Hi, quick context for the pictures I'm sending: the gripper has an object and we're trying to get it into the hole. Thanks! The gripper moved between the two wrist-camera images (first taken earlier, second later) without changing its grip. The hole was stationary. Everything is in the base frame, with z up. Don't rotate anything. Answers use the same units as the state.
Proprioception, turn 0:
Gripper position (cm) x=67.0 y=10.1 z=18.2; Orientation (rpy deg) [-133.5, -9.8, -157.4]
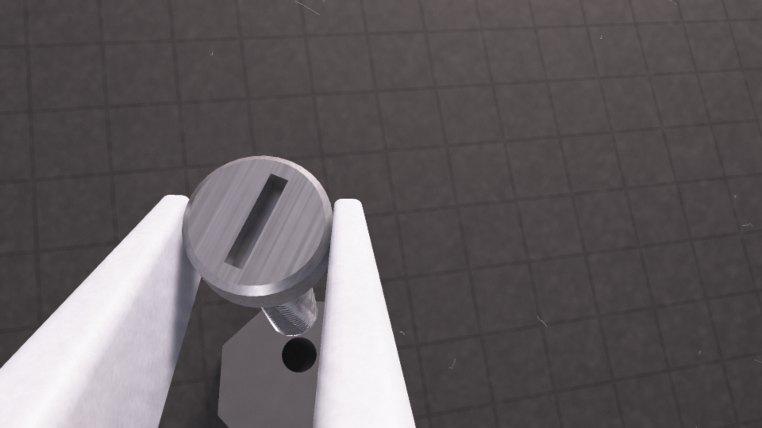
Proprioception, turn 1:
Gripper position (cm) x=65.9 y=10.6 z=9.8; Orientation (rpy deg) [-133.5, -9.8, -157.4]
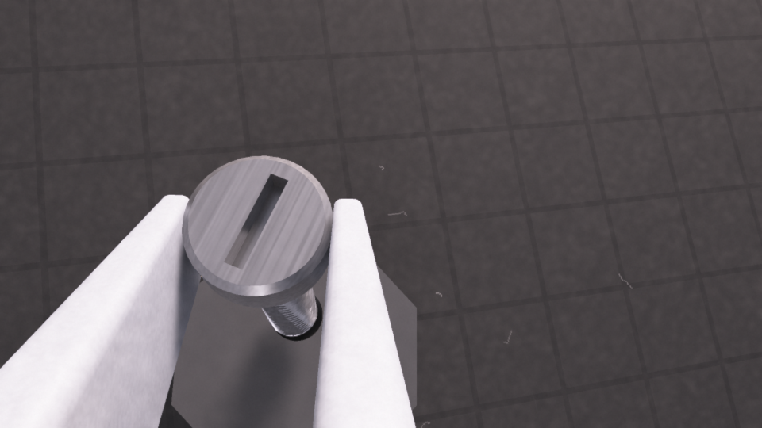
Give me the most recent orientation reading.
[-133.5, -9.8, -157.4]

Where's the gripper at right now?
x=65.9 y=10.6 z=9.8

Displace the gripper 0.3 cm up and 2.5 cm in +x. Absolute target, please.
x=68.4 y=10.6 z=10.1
